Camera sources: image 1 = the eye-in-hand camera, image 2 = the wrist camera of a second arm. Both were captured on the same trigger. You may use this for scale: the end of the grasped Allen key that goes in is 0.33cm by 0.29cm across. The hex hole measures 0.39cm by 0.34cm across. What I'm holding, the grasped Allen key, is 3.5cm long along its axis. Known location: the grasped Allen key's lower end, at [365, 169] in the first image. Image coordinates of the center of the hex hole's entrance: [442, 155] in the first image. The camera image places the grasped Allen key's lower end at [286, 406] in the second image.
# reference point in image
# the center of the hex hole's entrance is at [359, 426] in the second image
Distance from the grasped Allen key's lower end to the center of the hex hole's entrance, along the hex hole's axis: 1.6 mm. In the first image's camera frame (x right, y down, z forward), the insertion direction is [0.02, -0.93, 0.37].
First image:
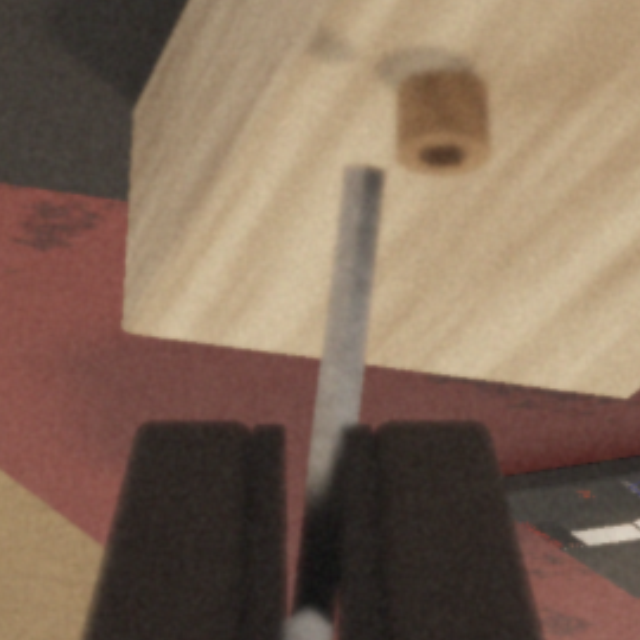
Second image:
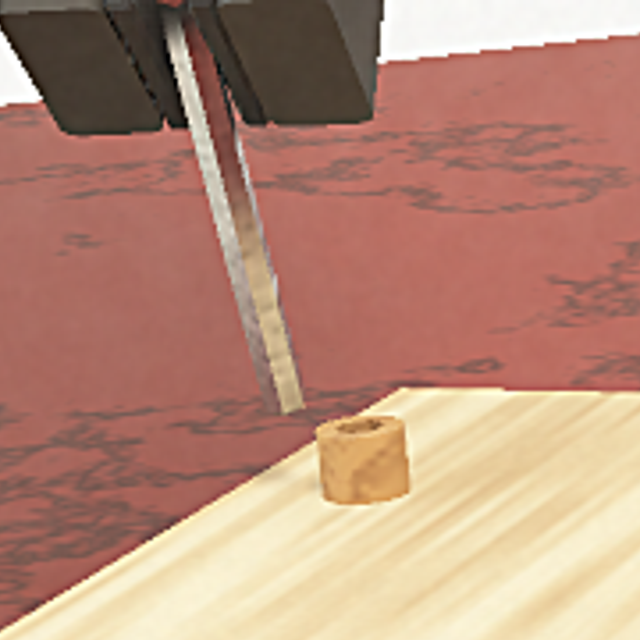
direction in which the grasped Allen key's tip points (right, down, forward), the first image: [0.12, -0.98, 0.18]
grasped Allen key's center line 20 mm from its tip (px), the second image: [219, 150]
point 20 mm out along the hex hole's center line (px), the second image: [329, 153]
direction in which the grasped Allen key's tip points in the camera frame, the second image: [0.18, 0.82, 0.54]
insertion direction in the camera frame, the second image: [0.07, 0.92, 0.38]
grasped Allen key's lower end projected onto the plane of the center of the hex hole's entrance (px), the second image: [289, 427]
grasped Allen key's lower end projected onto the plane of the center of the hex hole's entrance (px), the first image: [365, 148]

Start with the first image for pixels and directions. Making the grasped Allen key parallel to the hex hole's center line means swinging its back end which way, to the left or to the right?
right

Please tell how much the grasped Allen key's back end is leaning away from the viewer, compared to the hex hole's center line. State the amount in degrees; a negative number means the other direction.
11

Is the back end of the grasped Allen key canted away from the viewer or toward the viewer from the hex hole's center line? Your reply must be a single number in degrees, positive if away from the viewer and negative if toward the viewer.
11

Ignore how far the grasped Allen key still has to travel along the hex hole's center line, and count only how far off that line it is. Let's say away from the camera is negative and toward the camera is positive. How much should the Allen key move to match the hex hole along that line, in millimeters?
-1.1 mm

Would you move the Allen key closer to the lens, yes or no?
No

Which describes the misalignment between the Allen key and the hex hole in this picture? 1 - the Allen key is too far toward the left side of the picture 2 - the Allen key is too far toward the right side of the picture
1

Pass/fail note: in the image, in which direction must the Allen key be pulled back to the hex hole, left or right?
Right

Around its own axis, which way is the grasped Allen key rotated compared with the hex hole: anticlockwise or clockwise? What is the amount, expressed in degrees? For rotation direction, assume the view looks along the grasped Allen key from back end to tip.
17 degrees anticlockwise

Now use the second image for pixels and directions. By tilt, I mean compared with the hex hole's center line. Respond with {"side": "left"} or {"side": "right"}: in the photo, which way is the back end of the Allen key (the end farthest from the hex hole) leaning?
{"side": "left"}

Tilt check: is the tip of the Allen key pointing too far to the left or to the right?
right

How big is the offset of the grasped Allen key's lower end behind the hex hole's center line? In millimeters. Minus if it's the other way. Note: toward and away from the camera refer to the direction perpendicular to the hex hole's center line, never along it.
1.8
